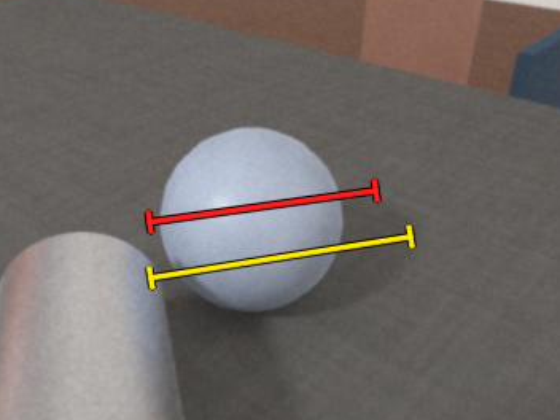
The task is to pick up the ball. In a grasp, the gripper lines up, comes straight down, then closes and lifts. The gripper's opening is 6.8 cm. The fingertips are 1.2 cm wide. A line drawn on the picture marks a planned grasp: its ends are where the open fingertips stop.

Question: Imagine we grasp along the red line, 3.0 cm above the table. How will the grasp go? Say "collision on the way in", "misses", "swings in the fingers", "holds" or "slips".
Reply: holds
